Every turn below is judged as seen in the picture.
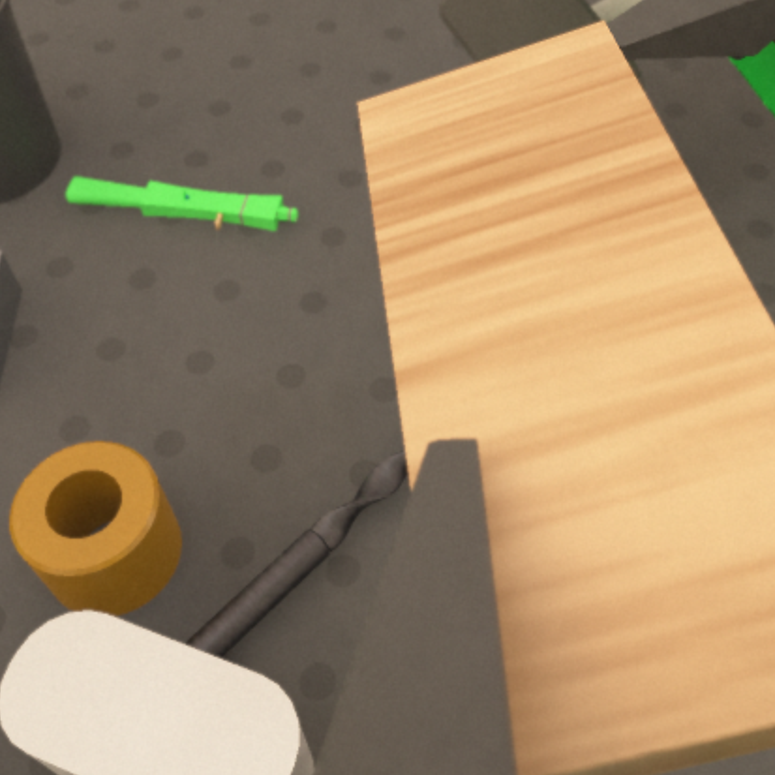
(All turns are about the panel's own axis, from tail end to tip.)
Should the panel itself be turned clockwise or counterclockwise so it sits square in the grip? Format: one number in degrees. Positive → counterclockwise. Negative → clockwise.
-16
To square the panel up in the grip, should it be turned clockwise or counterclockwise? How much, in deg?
Clockwise, 16°
